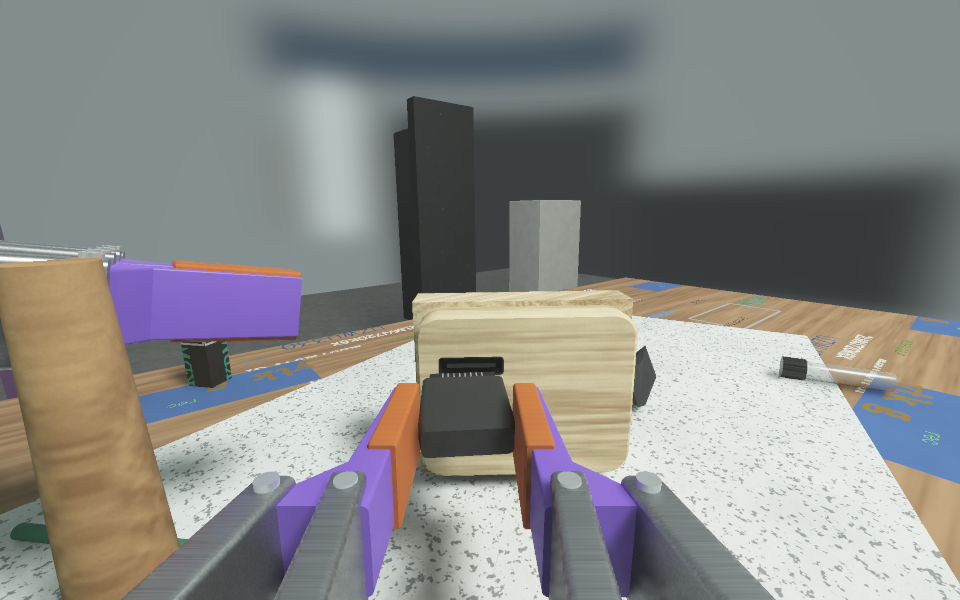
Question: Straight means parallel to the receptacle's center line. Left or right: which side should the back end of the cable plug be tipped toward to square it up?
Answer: Left

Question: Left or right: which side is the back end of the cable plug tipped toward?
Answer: Right

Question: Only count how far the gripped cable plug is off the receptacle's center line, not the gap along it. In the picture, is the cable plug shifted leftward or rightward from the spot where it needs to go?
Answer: It's shifted leftward.

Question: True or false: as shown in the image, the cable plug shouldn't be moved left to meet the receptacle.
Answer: True

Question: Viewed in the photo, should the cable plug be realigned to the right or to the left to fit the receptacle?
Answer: Right

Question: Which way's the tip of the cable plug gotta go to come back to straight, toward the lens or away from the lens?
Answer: Away

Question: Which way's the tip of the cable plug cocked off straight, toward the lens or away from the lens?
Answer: Toward

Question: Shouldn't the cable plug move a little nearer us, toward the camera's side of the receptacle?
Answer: Yes
